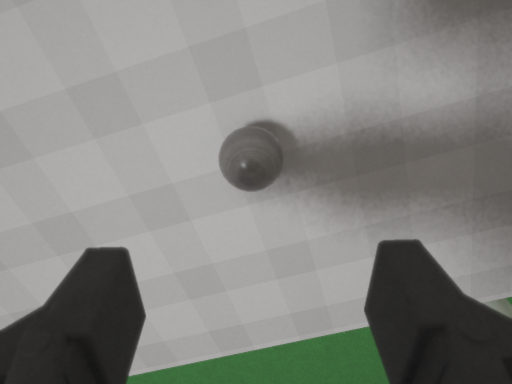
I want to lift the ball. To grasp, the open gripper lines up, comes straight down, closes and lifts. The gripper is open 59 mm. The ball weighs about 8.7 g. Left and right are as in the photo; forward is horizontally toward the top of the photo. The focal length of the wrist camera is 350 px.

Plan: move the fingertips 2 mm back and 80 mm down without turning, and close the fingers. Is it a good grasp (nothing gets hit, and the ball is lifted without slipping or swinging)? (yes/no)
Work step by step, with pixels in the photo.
Open fingertips: (186, 154) and (317, 151)
Their height above the table: 17 mm
Way in: clear.
The fingers overlap it by 13 mm from their tips.
Width at the pads: 28 mm
Once gripped, the pads press on it about 10° from head-on.
Weight: about 8.7 g
Center of mass: (251, 159), 4 mm horizontally from the middle of where it's gripped
The pads can hold that.
Answer: yes
